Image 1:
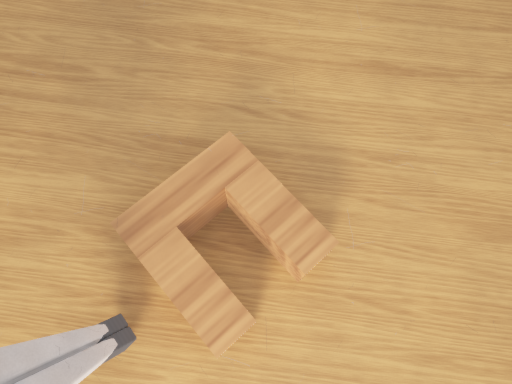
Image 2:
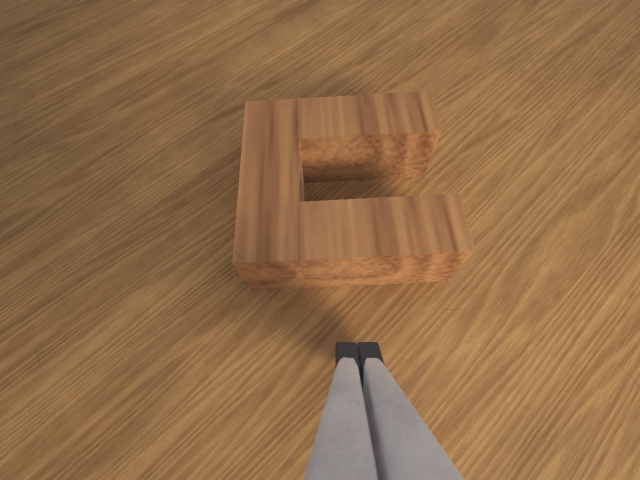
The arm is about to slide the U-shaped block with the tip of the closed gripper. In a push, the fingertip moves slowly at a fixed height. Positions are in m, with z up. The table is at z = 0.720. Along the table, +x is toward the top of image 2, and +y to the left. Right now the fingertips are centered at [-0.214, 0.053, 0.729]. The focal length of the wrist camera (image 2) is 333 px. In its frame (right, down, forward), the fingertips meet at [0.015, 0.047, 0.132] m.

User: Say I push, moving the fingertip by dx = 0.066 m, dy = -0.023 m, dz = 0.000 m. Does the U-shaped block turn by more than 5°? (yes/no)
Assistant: yes

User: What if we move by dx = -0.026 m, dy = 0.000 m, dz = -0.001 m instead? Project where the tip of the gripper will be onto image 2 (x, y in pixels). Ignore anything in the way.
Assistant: [360, 433]
